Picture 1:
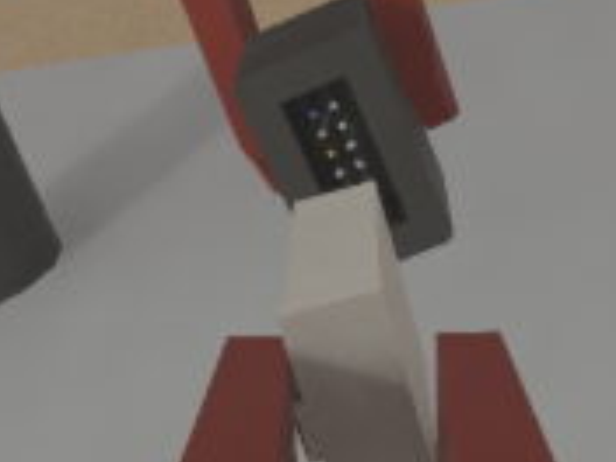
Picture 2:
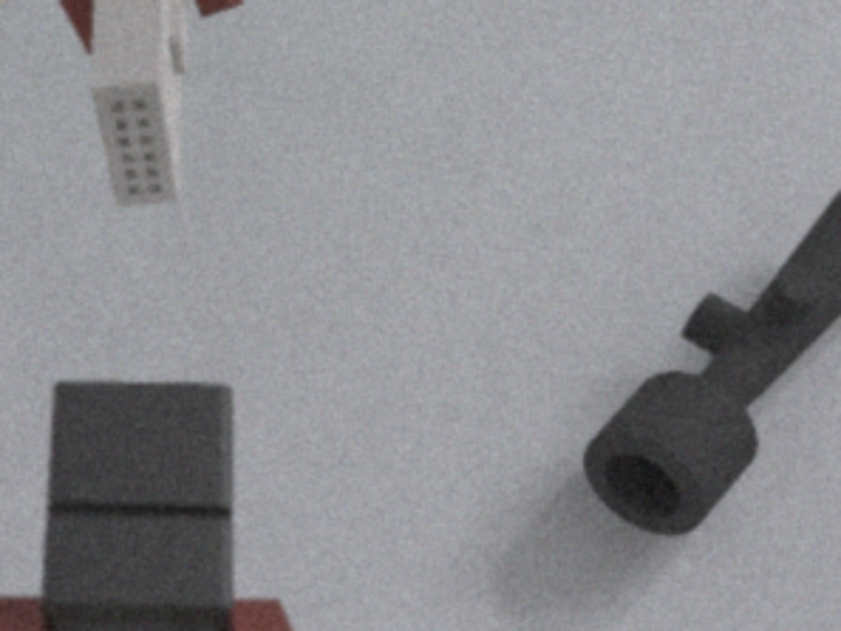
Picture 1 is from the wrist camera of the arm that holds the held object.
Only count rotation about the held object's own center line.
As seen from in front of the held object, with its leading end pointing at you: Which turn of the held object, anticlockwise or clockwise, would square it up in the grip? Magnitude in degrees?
anticlockwise, 15°
